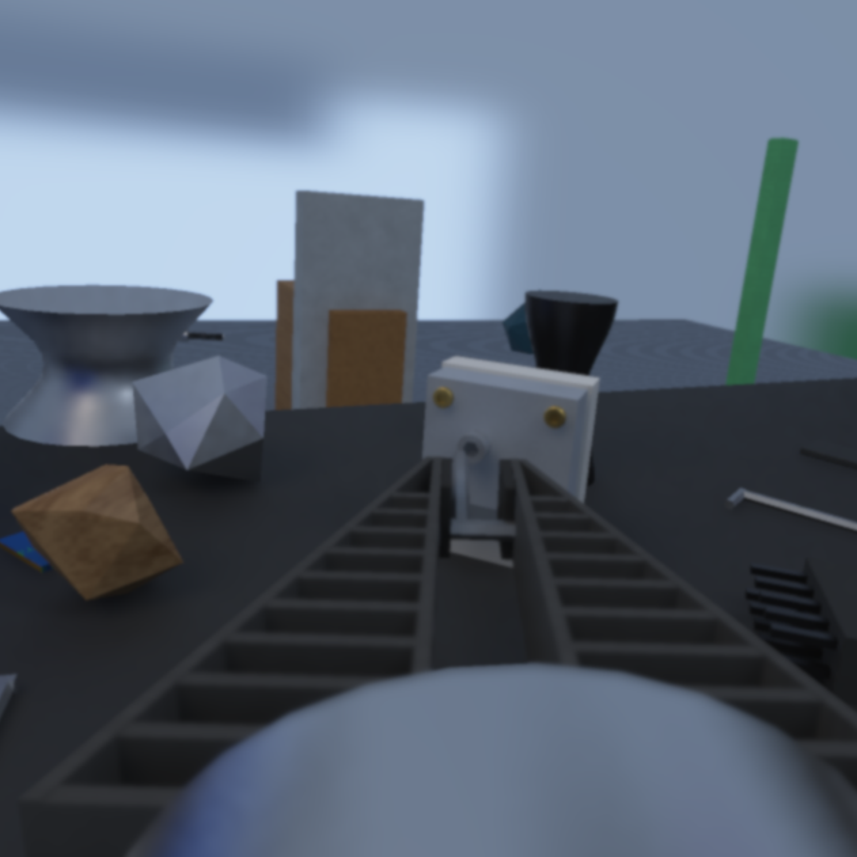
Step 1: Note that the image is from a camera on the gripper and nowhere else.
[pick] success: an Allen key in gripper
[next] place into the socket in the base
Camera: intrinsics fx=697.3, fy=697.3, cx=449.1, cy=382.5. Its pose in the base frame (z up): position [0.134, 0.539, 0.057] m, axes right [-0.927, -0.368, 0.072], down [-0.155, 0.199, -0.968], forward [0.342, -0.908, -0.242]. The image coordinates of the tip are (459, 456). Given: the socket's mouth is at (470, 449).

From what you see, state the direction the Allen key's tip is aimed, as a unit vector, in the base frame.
[0.36, -0.93, -0.01]
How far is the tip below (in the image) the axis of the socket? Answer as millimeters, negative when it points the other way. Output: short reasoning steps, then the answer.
Tip at (459, 456), socket at (470, 449)
Gap along the axis ≈ 6.5 mm
Pushed straight in, it lands at (468, 450)
Its miss has a component of 0.9 px toward the bottom of the picture
Scale that way ≈ 3.46 px/mm
Offset = 0.9 / 3.46 = 0.3 mm
So: 0.3
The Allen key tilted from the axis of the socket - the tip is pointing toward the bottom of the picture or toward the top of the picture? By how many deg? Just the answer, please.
1° up
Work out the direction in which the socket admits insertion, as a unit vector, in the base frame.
[0.00, -1.00, 0.00]
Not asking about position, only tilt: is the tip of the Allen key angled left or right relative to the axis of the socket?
Left
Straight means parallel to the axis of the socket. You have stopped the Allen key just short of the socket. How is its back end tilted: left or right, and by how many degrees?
Right, 21°
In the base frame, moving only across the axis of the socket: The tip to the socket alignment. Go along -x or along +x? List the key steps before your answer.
Move right ≈ 0.7 mm, along [-1.00, 0.00, 0.08]
Move toward the bottom of the picture ≈ -0.3 mm, along [-0.08, 0.00, -1.00]
x: 0.7 × -1.0 + -0.3 × -0.08 = -0.7 mm
So: -x
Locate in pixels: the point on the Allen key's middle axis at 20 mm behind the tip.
(460, 485)
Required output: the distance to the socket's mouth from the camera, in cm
19.3 cm
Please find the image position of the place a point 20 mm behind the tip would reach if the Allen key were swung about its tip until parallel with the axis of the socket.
(430, 481)
